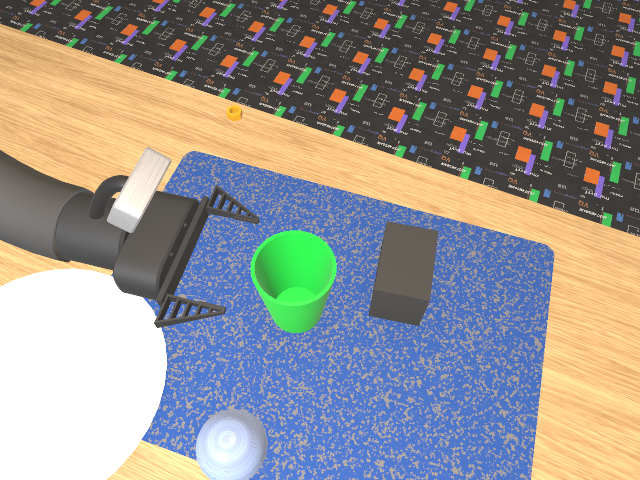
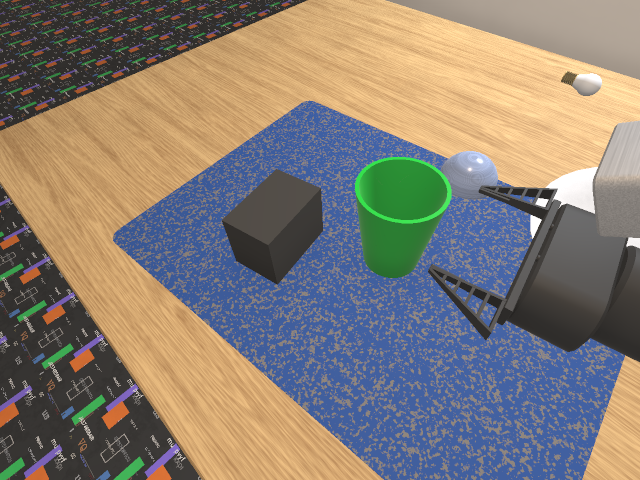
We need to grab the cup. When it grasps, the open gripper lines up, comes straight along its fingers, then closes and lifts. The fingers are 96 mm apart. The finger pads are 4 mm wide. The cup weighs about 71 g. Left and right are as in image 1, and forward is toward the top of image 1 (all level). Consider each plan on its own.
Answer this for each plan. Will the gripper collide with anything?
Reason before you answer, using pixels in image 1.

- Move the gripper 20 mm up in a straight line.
Path of the gripper's tip: (242, 263) to (240, 253)
Height above the table: 80 mm to 100 mm
Nothing is in the way.
Answer: No

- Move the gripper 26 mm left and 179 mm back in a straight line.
Path of the gripper's tip: (242, 263) to (191, 462)
Height above the table: 80 mm to 80 mm
Nothing is in the way.
Answer: No

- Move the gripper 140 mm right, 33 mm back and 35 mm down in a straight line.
Path of the gripper's tip: (242, 263) to (384, 310)
Height above the table: 80 mm to 45 mm
After 73 mm, the body of the gripper hits the cup at (257, 273).
Answer: Yes
